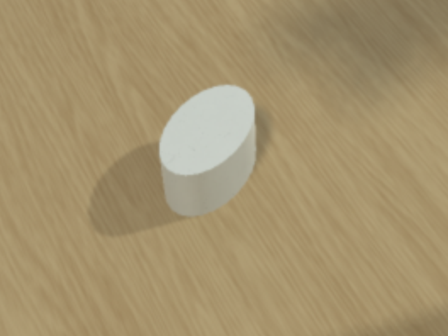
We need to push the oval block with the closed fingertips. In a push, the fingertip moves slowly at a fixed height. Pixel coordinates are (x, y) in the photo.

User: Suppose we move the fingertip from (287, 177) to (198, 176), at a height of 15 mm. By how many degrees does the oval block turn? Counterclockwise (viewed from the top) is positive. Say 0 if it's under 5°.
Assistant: -34
